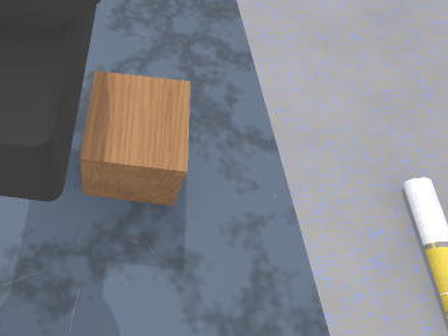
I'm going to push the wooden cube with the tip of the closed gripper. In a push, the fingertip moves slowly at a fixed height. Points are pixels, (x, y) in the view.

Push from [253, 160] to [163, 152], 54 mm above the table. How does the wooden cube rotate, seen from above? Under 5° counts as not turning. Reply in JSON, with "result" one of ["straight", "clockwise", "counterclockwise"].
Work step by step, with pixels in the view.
In the view, it goes mostly left.
The center of mass is at [134, 140]. Projected to the push's height, it's at [137, 122].
The push's line passes below the center of mass.
Pushing left, below the center of mass, turns it clockwise.
Answer: {"result": "clockwise"}
